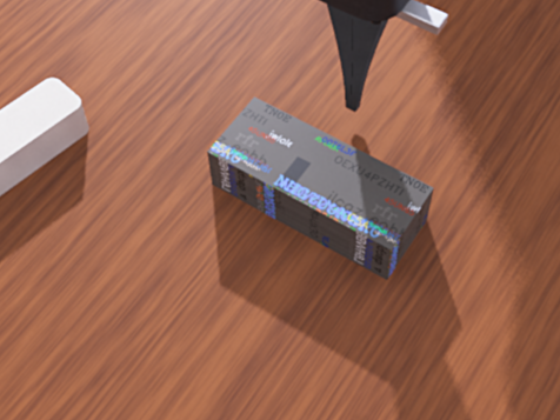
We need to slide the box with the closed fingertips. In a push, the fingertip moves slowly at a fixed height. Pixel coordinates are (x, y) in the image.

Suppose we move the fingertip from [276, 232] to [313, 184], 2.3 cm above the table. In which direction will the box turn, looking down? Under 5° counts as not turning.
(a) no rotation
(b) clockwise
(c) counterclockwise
a
